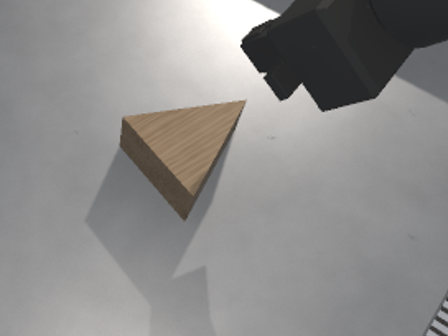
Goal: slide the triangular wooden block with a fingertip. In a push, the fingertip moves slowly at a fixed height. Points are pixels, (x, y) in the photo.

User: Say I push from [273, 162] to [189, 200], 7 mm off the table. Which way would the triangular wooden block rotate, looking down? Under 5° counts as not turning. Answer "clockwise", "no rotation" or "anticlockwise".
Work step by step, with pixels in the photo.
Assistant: In the photo, it goes mostly left.
The center of mass is at [183, 151]. Projected to the push's height, it's at [181, 158].
The push's line passes below the center of mass.
Pushing left, below the center of mass, turns it clockwise.
Answer: clockwise
